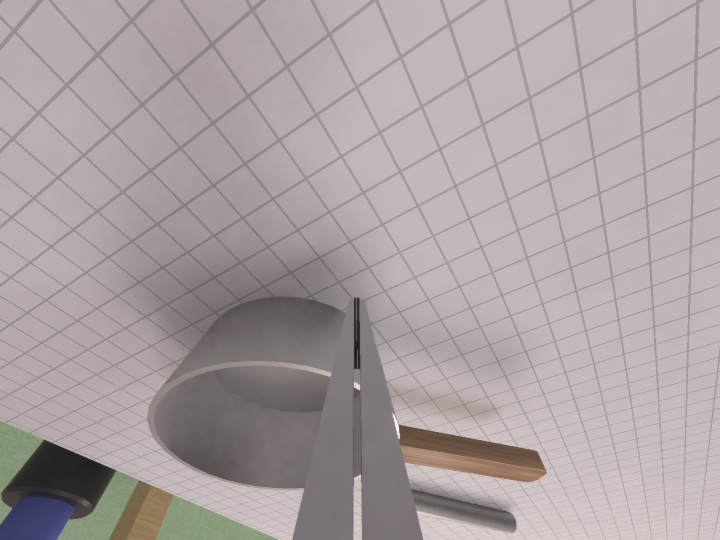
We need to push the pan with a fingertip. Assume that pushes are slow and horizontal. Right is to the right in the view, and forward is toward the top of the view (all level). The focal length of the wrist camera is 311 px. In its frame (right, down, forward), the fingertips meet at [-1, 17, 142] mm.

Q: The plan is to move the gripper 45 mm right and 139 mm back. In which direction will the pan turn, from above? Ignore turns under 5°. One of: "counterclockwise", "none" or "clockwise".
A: clockwise
